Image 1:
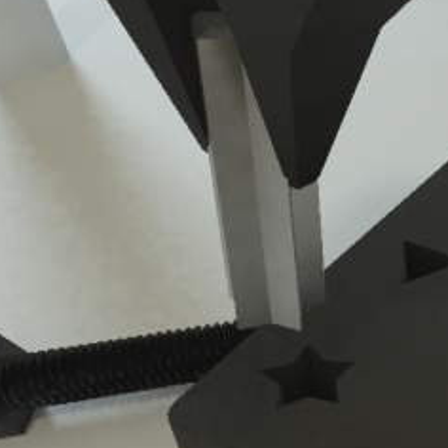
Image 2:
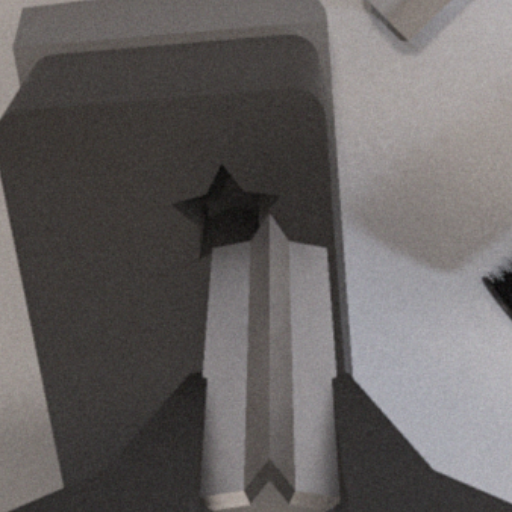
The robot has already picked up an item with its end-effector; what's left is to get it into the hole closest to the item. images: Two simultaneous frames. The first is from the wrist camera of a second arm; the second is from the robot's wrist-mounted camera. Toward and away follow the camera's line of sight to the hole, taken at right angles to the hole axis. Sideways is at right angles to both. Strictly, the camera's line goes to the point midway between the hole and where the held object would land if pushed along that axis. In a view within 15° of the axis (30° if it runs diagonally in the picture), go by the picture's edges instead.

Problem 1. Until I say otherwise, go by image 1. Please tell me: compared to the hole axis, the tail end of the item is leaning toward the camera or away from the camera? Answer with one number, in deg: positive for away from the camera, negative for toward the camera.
+5
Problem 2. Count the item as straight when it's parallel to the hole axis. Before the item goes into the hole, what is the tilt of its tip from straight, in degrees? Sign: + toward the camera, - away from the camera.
+5°
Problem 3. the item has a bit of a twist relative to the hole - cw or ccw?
cw
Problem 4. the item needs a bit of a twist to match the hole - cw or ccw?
ccw
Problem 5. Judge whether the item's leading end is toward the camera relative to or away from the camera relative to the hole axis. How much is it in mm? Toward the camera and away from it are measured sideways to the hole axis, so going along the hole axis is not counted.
6.1 mm away
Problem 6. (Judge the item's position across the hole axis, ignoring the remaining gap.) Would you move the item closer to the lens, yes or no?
Yes
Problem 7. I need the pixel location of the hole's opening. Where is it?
(308, 377)
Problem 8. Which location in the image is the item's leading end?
(276, 312)
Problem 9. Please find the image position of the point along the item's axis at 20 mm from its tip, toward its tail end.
(265, 209)
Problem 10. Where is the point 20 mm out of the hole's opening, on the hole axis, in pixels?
(290, 289)
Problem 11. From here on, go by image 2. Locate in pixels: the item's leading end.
(269, 259)
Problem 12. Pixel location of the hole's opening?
(227, 216)
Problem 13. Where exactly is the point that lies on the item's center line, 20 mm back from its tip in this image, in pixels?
(269, 346)
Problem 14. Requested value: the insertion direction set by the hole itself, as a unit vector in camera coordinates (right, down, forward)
[0.01, -0.40, 0.92]
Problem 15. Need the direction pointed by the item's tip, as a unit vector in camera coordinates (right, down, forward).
[0.00, -0.50, 0.87]
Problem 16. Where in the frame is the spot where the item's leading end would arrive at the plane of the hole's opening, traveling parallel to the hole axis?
(270, 225)
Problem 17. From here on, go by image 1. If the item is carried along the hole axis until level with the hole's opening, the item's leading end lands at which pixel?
(286, 358)
